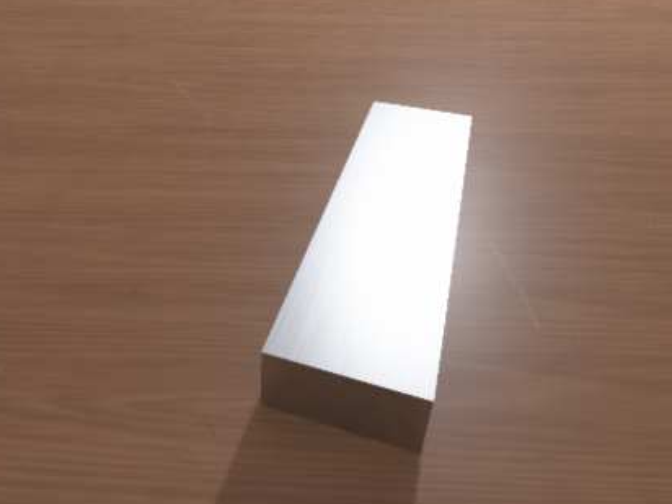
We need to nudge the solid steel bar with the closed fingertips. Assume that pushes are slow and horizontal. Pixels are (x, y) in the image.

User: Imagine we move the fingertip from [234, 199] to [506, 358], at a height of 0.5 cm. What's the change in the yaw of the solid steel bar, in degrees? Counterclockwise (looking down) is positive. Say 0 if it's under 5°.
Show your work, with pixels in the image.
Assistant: In the image, it goes mostly right.
The center of mass is at [390, 227]. Projected to the push's height, it's at [389, 237].
The push's line passes below the center of mass.
Pushing right, below the center of mass, turns it counterclockwise.
Answer: 42
